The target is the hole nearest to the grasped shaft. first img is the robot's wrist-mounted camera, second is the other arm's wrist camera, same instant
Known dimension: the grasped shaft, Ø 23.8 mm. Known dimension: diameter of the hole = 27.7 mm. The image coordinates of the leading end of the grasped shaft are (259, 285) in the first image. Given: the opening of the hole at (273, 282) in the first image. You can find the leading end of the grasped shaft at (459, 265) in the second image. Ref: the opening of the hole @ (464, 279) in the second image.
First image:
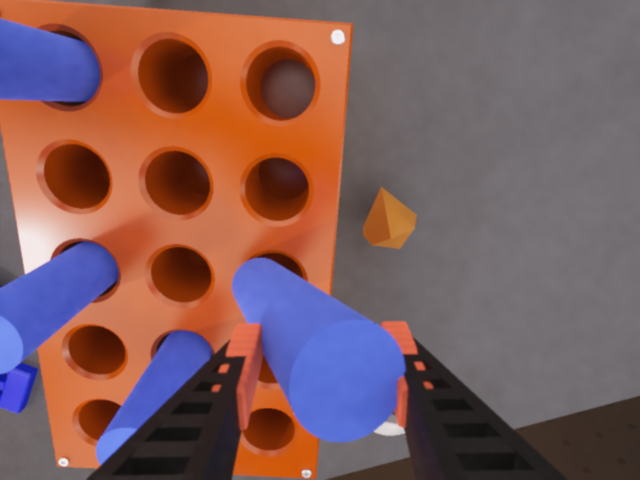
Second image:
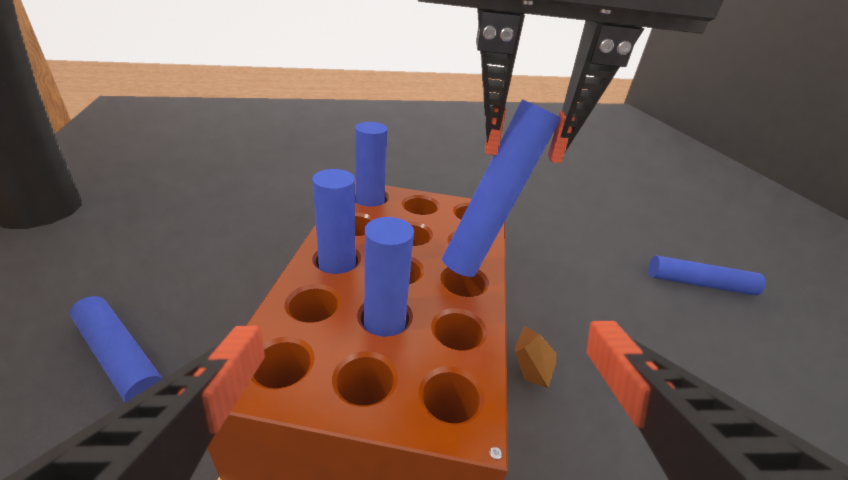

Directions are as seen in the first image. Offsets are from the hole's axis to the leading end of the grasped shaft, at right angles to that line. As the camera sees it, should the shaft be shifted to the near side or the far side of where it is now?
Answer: the far side
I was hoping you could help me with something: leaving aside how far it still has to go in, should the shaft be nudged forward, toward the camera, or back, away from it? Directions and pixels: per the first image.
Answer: back
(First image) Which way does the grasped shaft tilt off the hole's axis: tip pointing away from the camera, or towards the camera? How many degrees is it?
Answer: Away, 18°
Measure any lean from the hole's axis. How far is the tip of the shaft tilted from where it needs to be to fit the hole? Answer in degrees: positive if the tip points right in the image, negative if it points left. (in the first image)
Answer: -13°
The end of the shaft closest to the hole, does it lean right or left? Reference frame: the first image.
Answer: It leans left.
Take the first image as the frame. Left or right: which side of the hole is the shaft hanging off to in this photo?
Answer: left
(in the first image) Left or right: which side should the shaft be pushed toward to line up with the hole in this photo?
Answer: right
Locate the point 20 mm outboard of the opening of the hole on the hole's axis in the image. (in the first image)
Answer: (268, 302)
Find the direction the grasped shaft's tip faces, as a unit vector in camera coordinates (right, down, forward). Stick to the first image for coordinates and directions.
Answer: [-0.30, -0.07, 0.95]
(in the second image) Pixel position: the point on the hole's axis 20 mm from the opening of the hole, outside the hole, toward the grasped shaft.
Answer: (469, 255)
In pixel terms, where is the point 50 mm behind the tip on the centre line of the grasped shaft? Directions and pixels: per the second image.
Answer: (495, 196)
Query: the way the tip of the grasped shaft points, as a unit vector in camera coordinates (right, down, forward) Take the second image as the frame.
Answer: [-0.40, 0.84, 0.36]
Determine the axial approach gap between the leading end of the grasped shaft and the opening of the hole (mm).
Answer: 9 mm
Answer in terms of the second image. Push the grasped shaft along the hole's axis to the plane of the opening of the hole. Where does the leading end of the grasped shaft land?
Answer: (457, 276)
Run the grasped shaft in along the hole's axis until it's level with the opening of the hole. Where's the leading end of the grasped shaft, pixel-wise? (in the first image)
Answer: (262, 277)
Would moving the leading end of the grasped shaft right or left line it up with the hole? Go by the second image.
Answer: Right
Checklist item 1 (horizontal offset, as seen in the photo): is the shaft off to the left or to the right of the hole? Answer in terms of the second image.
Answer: Left
